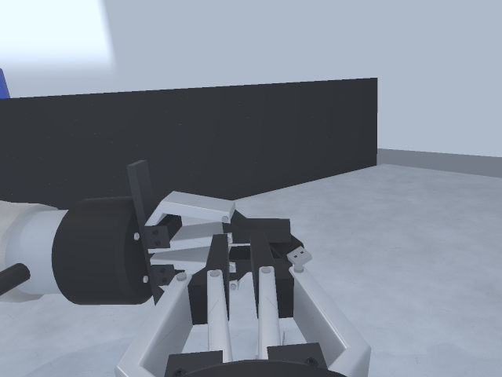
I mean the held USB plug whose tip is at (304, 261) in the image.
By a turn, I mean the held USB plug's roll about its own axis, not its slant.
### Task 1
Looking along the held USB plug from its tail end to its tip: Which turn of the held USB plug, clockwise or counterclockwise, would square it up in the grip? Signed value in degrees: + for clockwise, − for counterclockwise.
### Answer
-17
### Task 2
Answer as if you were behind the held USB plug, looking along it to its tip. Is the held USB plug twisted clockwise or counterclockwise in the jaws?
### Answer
clockwise
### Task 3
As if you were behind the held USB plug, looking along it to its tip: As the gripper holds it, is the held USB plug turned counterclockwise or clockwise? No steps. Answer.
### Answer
clockwise
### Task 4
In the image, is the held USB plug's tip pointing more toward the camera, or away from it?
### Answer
toward
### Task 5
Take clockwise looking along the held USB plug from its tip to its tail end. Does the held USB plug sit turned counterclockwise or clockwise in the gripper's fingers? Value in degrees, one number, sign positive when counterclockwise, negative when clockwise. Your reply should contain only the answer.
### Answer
17
